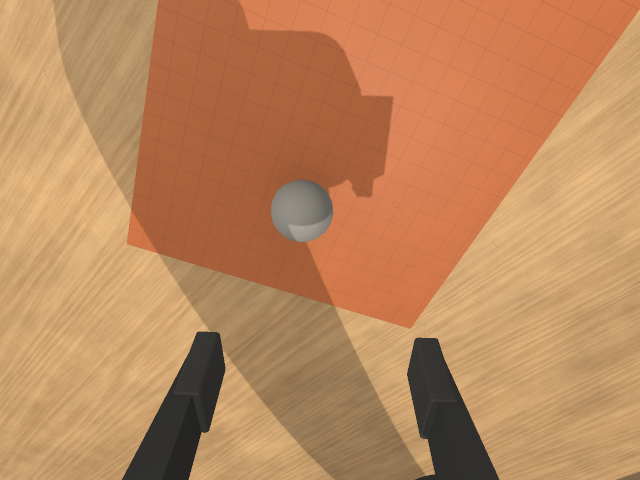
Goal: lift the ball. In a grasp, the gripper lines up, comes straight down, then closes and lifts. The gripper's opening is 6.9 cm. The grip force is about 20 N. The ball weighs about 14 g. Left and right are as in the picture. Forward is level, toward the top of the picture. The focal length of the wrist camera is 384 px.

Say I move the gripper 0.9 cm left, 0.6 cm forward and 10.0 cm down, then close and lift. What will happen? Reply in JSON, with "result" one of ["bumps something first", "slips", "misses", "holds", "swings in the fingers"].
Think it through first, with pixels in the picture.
Open fingertips: [245, 207] and [364, 211]
Their height above the table: 1.4 cm
Way in: clear.
The fingers overlap it by 2.1 cm from their tips.
Width at the pads: 3.5 cm
Once gripped, the pads press on it head-on.
Weight: about 14 g
Center of mass: [302, 210], 0.1 cm horizontally from the middle of where it's gripped
The pads can hold that.
Answer: {"result": "holds"}

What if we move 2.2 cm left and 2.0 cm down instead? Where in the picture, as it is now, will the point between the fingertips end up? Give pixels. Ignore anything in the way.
[264, 315]

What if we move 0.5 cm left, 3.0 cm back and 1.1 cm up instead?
[303, 429]
